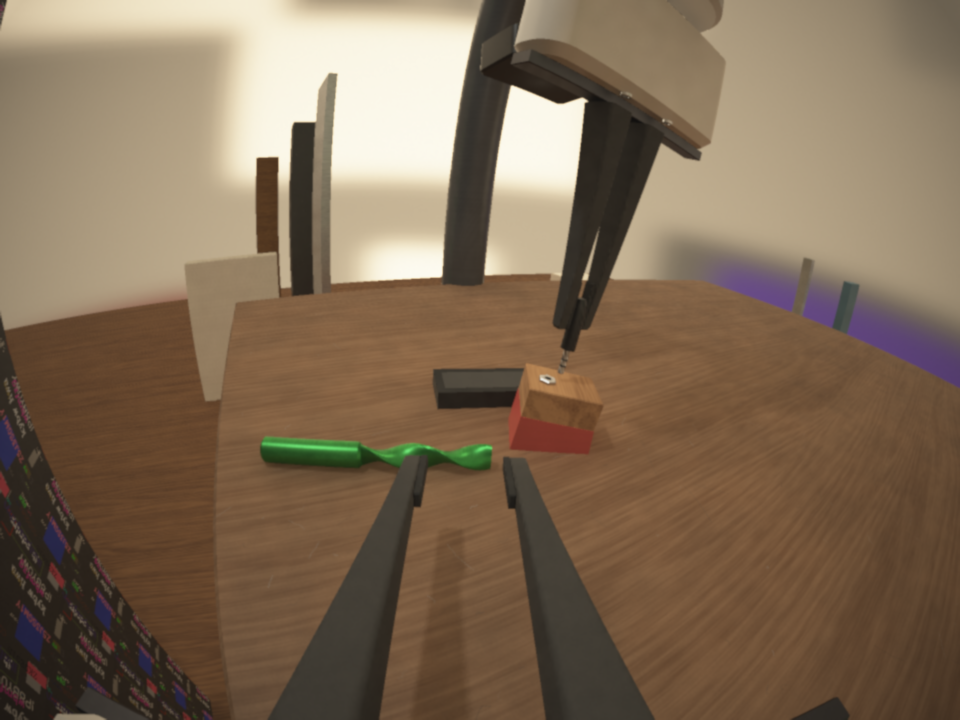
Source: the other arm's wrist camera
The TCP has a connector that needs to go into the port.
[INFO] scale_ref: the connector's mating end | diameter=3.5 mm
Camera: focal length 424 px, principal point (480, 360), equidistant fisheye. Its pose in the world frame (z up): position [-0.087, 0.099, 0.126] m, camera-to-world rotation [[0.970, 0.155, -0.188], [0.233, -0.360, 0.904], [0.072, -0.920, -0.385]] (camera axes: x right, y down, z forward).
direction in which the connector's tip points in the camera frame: [-0.21, 0.92, 0.34]

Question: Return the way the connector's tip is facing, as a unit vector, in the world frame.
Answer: [-0.12, -0.07, -0.99]

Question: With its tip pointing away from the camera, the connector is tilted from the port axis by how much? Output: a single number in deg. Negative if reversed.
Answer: -2

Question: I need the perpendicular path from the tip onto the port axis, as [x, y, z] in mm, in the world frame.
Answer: [-5.6, -5.7, 1.0]
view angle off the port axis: 68 degrees
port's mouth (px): (548, 378)
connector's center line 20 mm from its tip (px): (570, 337)

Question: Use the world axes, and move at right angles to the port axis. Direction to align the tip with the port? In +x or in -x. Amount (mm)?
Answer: 5.6 mm -x
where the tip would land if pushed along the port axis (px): (559, 377)
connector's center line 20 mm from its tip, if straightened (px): (571, 338)
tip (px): (560, 373)

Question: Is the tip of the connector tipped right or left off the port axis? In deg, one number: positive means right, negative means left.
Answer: 2

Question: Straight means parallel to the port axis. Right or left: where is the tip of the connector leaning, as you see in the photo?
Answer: right

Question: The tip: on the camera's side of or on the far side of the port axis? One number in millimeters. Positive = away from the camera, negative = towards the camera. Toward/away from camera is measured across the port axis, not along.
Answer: 6.0

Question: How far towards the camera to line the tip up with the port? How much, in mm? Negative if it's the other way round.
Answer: 6.0
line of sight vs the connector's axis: 71 degrees
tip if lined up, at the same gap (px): (549, 374)
